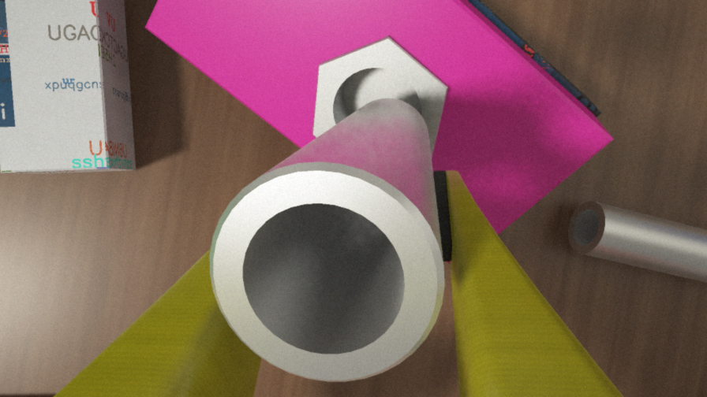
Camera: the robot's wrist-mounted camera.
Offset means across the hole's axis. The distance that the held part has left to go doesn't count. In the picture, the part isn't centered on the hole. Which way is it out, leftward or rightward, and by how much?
Rightward, 6.0 mm
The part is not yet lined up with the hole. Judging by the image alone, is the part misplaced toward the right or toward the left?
Toward the right
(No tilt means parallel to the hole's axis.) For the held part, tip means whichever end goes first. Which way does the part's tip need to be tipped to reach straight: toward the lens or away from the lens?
Toward the lens, by 13°.
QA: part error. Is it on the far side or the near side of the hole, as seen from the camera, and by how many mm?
Far side, 2.8 mm
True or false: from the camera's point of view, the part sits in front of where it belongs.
False
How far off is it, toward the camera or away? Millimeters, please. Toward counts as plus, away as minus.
-2.8 mm
